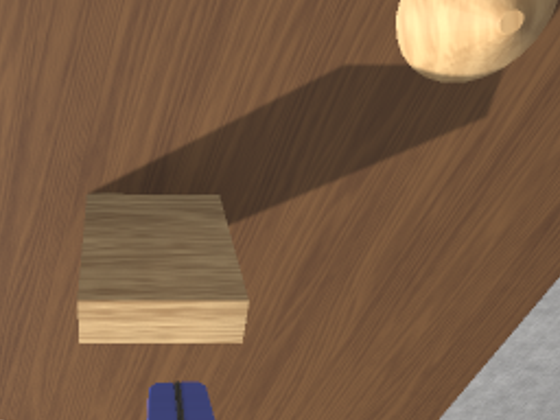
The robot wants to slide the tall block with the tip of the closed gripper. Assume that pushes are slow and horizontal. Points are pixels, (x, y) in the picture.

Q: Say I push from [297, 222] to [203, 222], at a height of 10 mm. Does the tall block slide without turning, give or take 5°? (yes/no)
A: yes

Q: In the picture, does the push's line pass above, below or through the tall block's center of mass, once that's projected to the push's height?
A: Through it

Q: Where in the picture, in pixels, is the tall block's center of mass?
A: [156, 261]
